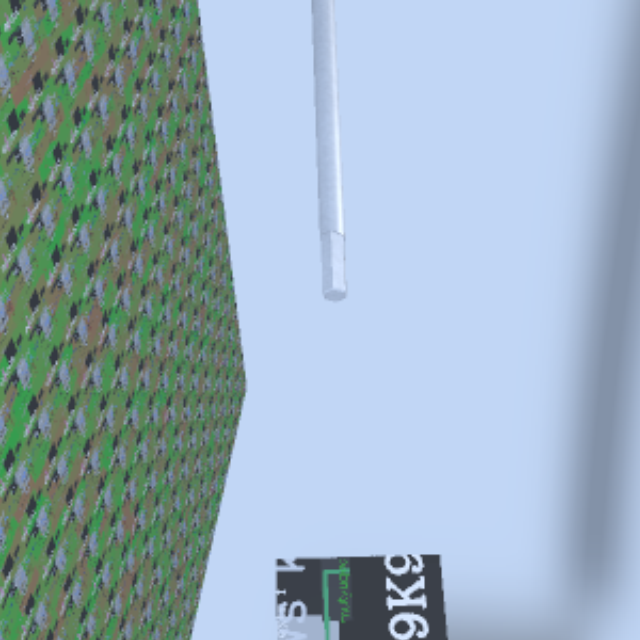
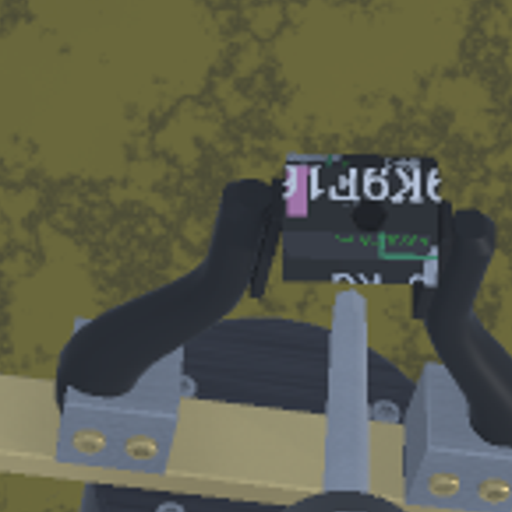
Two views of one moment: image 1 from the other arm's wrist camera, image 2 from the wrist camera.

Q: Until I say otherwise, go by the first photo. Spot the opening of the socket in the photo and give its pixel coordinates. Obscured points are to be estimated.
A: (362, 579)
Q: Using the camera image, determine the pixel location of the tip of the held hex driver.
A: (334, 295)
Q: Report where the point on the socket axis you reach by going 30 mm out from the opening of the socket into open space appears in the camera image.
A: (352, 387)
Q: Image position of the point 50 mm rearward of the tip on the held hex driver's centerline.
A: (324, 37)
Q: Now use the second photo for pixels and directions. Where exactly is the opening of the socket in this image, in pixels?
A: (368, 215)
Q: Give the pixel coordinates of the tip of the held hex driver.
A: (349, 304)
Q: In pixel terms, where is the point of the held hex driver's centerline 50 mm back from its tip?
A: (347, 441)
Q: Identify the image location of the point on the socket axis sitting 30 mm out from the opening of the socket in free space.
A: (369, 251)
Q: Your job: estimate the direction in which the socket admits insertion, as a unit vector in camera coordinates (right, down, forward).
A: [0.03, -0.09, 1.00]
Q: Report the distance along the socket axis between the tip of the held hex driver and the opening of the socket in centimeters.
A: 4.3 cm
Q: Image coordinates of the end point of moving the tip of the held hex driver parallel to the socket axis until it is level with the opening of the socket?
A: (351, 246)
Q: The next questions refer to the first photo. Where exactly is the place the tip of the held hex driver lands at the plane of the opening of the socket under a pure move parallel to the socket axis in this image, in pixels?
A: (347, 569)
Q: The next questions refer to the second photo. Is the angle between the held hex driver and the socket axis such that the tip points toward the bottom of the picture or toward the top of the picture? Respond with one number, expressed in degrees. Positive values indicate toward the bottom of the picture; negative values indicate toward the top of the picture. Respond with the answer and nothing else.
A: -4
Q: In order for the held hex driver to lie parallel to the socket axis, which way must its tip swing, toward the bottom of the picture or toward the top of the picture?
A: Down
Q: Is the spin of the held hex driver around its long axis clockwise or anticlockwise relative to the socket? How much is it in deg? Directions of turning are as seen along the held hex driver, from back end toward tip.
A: Unclear from this view: somewhere between 11° anticlockwise and 40° anticlockwise. I'd look again from closer, or from another side.
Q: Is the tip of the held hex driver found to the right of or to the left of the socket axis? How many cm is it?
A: Left, 0.2 cm
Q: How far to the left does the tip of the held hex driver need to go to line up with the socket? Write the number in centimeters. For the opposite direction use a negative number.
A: -0.2
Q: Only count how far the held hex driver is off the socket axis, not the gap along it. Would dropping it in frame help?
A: No
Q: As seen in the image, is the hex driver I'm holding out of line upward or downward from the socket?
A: downward
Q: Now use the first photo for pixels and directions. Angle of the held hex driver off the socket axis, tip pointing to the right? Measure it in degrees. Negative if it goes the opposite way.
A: 0
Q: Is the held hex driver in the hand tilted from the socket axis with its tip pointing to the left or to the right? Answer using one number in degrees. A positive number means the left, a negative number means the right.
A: 0
